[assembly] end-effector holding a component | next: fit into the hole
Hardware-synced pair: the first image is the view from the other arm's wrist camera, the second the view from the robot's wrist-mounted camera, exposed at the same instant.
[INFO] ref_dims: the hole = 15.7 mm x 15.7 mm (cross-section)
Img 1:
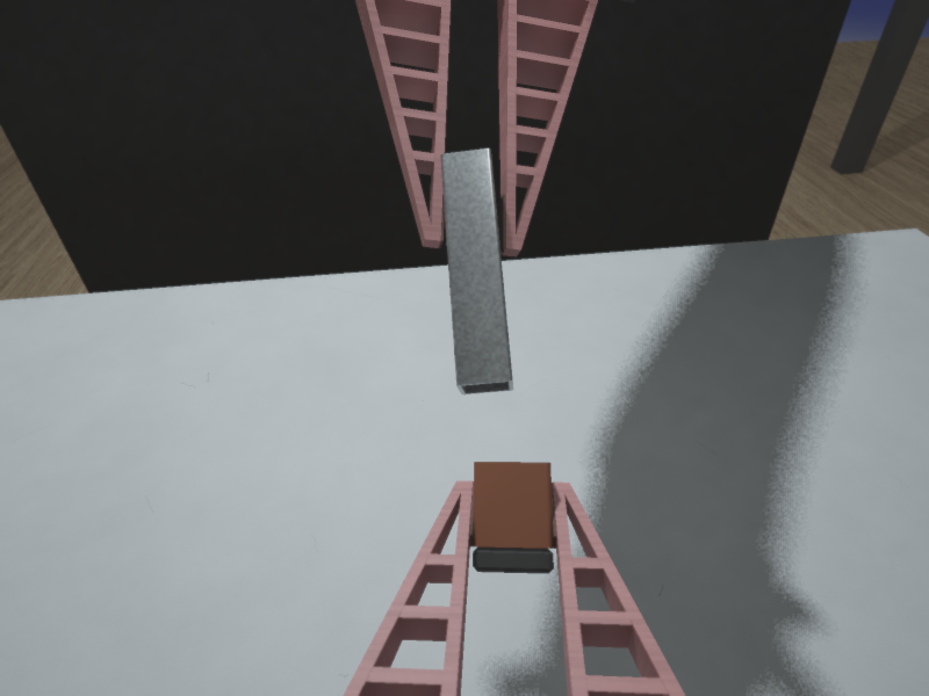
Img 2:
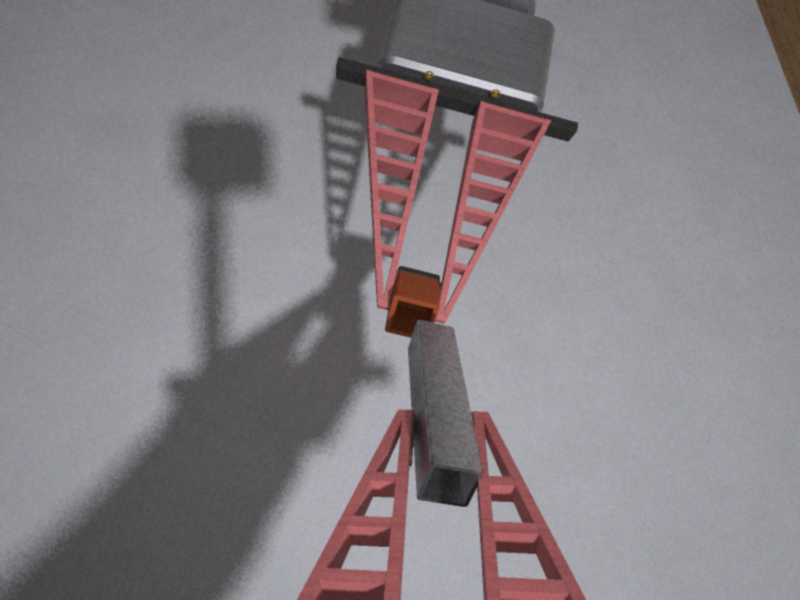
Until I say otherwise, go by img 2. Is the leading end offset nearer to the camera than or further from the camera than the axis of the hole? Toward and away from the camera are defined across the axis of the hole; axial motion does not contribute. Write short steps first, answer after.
Img 2: leading end at [430, 338], hole at [411, 318]
Img 1: leading end at [486, 388], hole at [512, 466]
Let g be the gap along the axis, d the offset away from img 2's camera, and s the offset to the right in img 2
s ≈ 8.3 mm
In img 2 it looks 7.0 mm out along the axis: 0.57 g + 0.82 d - 0.03 s = 7.0
In img 1 it looks 21.0 mm out along the axis: 0.99 g - 0.11 d + 0.02 s = 21.0
Solving: g = 20.4 mm, d = -5.4 mm
Answer: nearer
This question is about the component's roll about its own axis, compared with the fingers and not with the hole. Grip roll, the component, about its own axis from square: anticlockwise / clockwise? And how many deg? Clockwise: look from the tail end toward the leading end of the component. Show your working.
Across its leading end, its midline runs from [412, 335] to [448, 342]
Square in the fingers, that would run from [411, 339] to [449, 338]
So it's rolled about 17° clockwise
Answer: clockwise, 17°
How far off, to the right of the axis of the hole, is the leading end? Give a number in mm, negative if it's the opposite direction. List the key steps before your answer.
Leading end at [430, 338], hole at [411, 318]
Gap along the axis ≈ 20.4 mm
Pushed straight in, it lands at [431, 309]
Its miss has a component of 19.5 px to the right
Scale that way ≈ 2.34 px/mm
Offset = 19.5 / 2.34 = 8.3 mm
Answer: +8.3
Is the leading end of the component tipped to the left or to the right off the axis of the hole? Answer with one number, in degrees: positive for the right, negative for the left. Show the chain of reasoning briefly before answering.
Leading end at [430, 338]
50 mm back along its center line: [442, 433]
If it were straight, that would be at [427, 437]
The difference has a component of 15.5 px to the right
At about 3.28 px/mm, that's 15.5 / 3.28 = 4.7 mm
Its tail end leans asin(4.7 / 50) = 5° that way, so its leading end points to the left
Answer: -5
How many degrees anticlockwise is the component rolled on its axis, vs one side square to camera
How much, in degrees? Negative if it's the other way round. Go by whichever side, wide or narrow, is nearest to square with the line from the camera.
-23
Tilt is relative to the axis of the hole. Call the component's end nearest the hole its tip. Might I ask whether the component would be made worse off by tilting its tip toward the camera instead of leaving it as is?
No
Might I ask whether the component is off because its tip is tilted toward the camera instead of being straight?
No
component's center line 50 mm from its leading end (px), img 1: [472, 222]
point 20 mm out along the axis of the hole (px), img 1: [511, 395]
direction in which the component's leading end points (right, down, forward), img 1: [0.07, 0.96, -0.26]
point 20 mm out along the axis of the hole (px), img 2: [408, 347]
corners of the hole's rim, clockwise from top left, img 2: [398, 300], [434, 308], [424, 337], [389, 328]
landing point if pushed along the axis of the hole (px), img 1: [485, 462]
